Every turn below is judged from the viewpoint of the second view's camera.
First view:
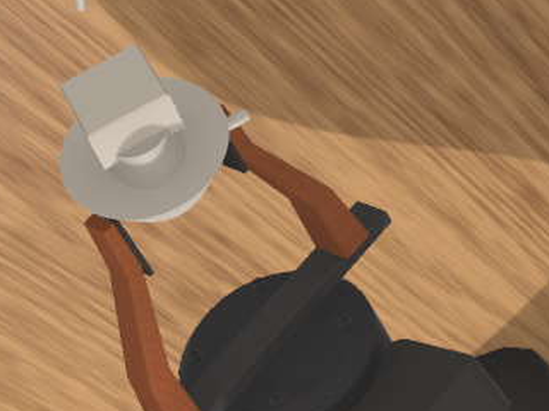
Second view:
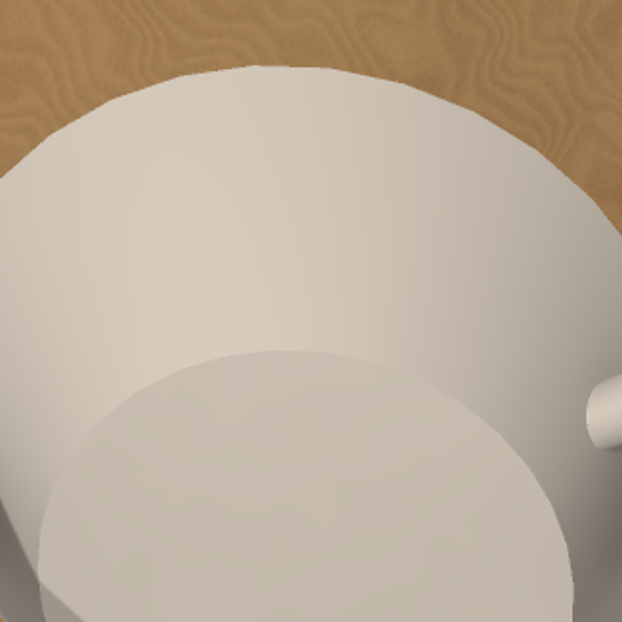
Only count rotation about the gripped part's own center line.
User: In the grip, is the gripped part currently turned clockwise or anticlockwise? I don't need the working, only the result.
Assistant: Anticlockwise

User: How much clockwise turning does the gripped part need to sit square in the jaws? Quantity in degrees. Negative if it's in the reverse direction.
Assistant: 25
